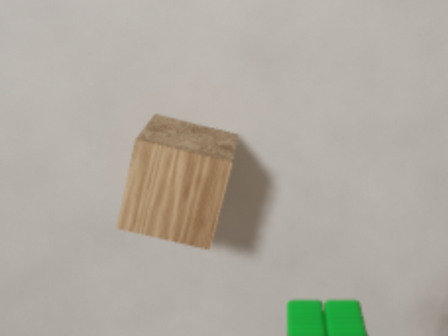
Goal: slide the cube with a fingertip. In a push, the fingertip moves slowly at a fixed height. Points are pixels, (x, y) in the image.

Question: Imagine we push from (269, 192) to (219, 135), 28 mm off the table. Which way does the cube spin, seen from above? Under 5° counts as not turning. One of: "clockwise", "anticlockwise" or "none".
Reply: anticlockwise
